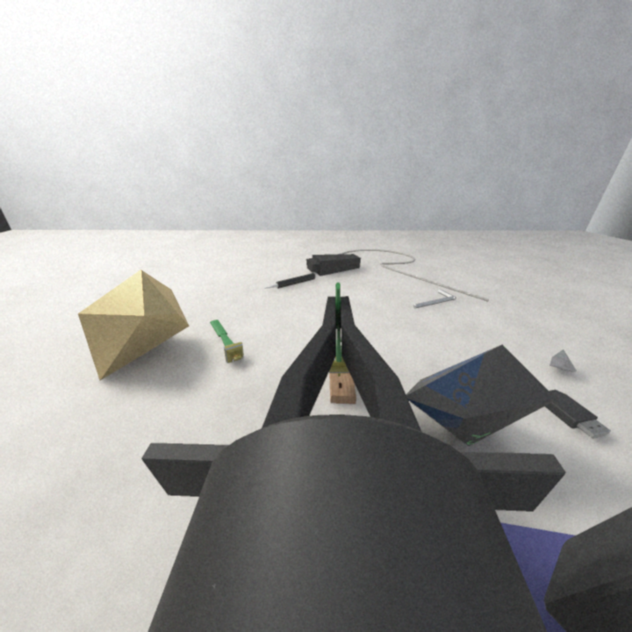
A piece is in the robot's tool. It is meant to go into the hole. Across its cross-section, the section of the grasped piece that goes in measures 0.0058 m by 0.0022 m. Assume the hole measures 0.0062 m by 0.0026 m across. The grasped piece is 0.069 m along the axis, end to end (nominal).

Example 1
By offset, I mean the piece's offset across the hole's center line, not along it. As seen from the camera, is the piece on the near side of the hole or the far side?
far
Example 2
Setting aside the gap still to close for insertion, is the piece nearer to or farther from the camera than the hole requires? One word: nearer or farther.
farther
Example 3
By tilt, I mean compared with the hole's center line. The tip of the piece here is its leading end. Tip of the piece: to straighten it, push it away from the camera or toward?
Toward
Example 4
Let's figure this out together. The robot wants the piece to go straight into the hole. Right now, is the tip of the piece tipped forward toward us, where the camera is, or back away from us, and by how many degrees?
Back away from us, 5 degrees.
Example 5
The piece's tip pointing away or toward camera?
away
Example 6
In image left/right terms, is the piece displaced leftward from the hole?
Yes
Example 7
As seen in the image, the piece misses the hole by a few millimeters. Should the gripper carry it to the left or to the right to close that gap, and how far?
To the right, 1.7 mm
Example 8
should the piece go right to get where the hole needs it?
yes
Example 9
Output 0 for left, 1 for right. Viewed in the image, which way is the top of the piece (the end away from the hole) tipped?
0
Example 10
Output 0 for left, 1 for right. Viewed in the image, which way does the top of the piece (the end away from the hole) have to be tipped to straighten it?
1
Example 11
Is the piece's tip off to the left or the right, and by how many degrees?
The right, 4°
